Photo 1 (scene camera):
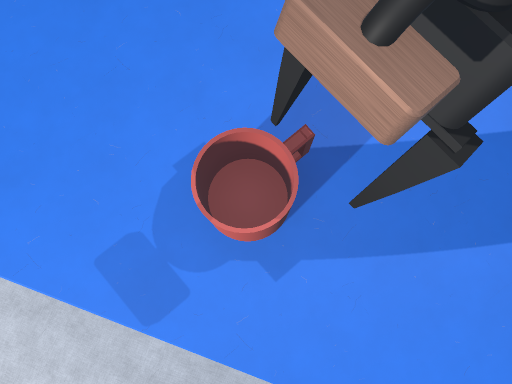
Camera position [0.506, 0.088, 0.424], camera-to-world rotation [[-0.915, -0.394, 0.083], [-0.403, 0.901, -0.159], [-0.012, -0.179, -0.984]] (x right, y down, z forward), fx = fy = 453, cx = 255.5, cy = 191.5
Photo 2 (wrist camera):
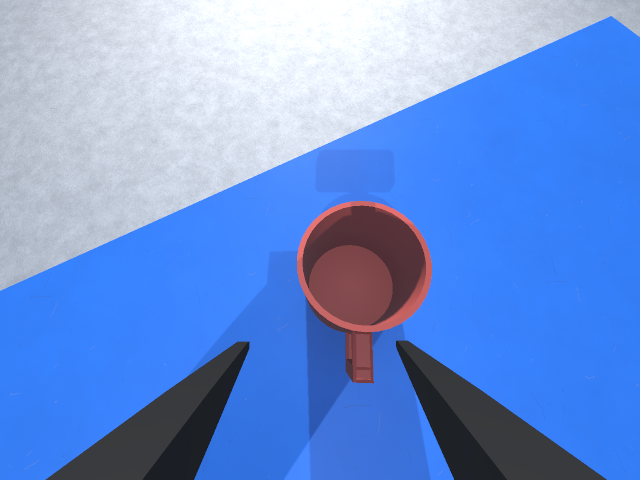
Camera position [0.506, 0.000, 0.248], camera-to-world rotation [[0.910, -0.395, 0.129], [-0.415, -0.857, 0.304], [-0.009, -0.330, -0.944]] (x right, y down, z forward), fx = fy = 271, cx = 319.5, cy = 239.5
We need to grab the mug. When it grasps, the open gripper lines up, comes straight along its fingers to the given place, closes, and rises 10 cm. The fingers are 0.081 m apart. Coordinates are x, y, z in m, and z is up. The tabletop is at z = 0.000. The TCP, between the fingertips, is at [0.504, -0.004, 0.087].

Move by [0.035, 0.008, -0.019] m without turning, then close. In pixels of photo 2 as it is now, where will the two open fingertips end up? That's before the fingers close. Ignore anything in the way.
[303, 307] and [430, 306]

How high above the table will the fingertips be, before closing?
0.069 m

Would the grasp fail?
No
